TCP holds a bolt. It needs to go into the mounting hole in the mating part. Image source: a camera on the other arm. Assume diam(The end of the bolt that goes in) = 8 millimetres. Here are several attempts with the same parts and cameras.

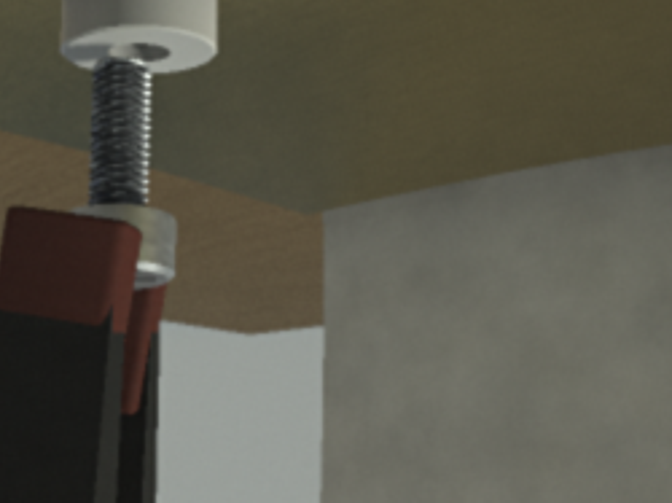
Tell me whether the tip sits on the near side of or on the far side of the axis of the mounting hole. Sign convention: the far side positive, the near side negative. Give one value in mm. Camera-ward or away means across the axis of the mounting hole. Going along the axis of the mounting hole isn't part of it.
-1.4

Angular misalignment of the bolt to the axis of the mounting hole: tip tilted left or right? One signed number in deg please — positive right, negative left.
1
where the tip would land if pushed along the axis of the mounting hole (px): (121, 50)

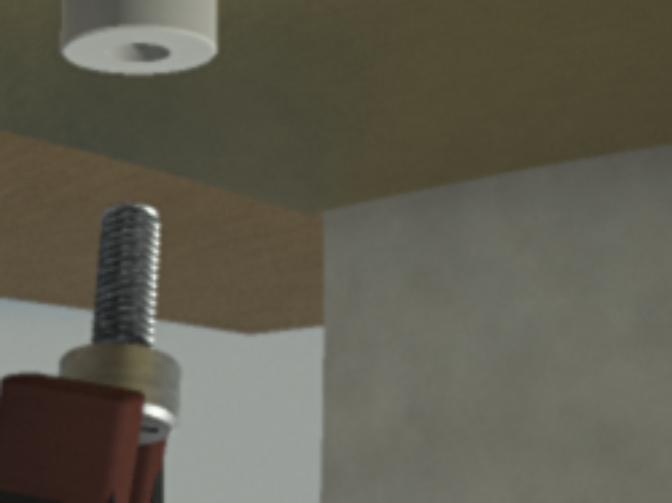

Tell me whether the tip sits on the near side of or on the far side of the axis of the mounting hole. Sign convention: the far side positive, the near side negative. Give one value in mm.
-1.2

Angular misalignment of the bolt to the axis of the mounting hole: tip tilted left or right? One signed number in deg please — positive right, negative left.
3
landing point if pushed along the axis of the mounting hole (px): (130, 50)

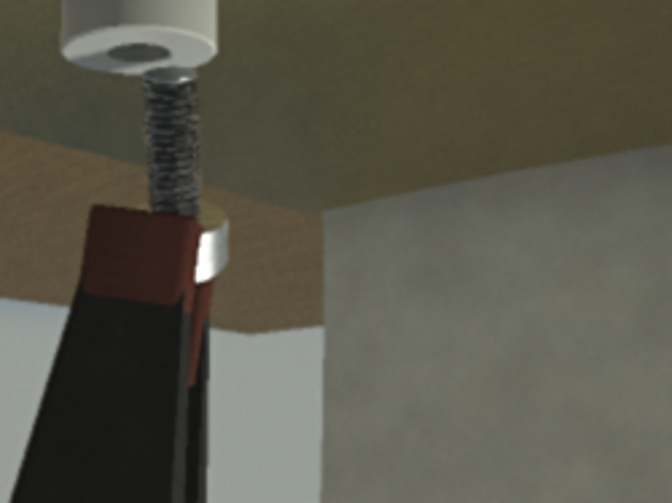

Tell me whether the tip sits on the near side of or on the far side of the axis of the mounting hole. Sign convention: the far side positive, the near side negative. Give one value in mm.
-0.5

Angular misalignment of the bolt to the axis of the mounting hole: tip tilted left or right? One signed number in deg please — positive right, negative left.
-2
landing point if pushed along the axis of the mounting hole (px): (169, 52)

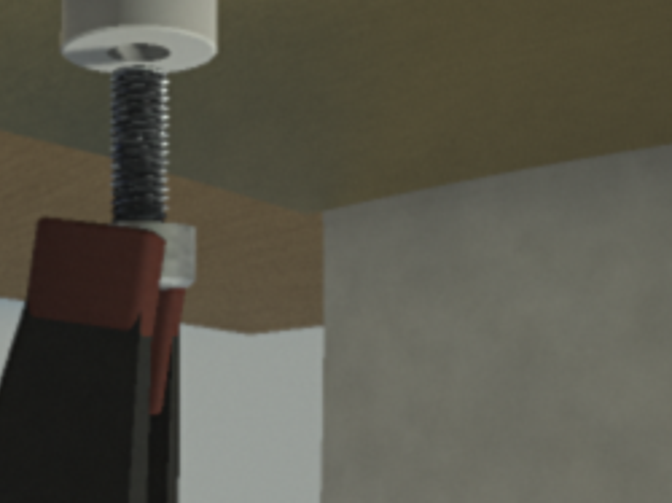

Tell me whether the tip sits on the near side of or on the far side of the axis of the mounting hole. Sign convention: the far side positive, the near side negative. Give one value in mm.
0.0

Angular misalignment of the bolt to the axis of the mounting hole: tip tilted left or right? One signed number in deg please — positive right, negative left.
0
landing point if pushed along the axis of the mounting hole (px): (138, 53)
